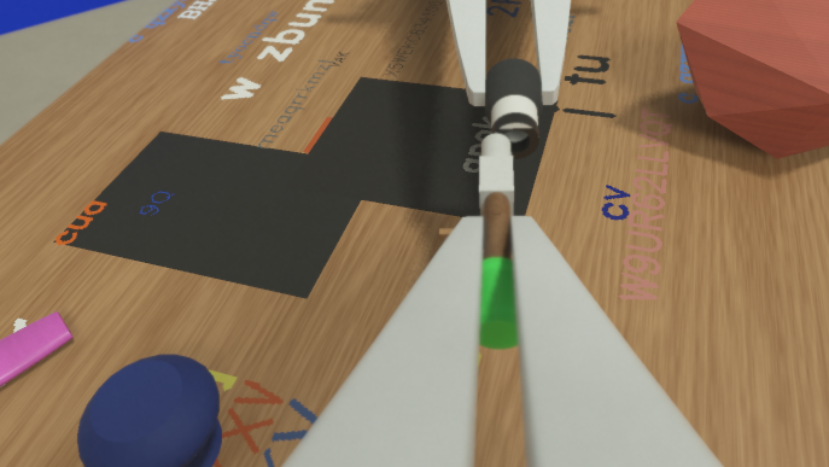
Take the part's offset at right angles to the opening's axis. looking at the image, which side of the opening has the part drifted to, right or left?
left
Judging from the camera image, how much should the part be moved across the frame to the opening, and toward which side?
4.3 mm toward the right
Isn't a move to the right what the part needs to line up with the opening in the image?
Yes
